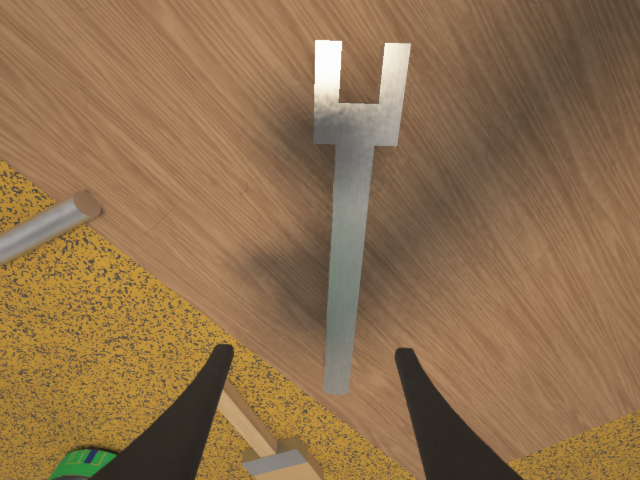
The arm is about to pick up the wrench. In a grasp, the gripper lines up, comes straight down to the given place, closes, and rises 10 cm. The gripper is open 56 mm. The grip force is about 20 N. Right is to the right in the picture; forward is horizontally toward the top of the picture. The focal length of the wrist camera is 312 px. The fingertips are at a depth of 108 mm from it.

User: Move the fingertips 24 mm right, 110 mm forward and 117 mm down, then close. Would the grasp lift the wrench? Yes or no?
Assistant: No

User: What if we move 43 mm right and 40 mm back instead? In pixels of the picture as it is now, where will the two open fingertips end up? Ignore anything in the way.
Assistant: (352, 424) and (490, 426)

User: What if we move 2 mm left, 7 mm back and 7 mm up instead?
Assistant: (224, 380) and (390, 384)
